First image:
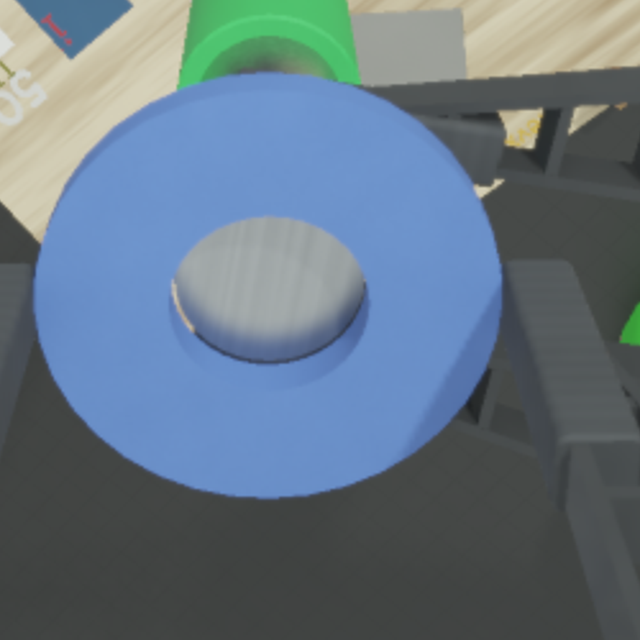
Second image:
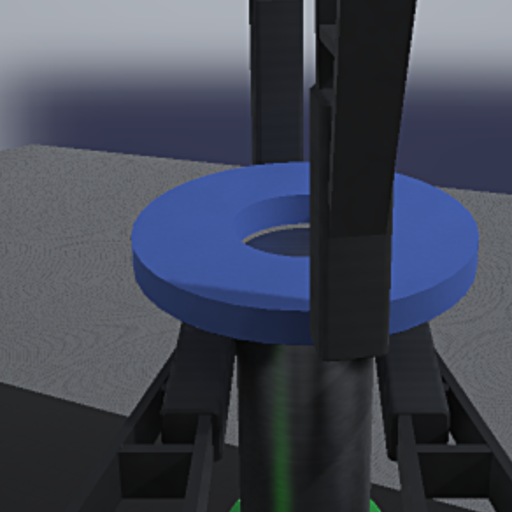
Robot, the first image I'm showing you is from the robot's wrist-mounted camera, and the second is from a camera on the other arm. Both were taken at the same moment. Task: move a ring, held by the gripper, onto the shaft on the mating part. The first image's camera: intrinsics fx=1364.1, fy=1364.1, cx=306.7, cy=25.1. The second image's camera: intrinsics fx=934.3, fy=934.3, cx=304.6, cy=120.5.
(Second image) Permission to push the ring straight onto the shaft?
Yes. It's lined up and straight, so push it straight on.
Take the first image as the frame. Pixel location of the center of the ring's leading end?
(269,281)
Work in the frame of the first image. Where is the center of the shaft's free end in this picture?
(269,279)
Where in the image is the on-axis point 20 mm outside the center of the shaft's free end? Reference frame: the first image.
(269,364)
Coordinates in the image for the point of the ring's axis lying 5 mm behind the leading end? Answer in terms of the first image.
(269,301)
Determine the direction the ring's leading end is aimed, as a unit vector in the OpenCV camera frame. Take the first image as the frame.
[-0.03, -0.34, 0.94]
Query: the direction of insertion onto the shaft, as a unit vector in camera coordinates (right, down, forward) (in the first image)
[-0.03, -0.34, 0.94]
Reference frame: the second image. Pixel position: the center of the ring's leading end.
(305,254)
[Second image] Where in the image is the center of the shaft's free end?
(305,258)
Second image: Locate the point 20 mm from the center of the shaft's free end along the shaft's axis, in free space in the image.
(305,152)
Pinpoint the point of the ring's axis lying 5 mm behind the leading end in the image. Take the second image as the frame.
(305,228)
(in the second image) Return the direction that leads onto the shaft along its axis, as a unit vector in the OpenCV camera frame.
[0.00, 0.95, 0.31]
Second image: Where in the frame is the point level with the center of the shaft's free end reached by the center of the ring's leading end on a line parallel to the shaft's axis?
(305,257)
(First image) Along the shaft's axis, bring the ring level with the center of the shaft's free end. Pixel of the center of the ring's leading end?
(269,279)
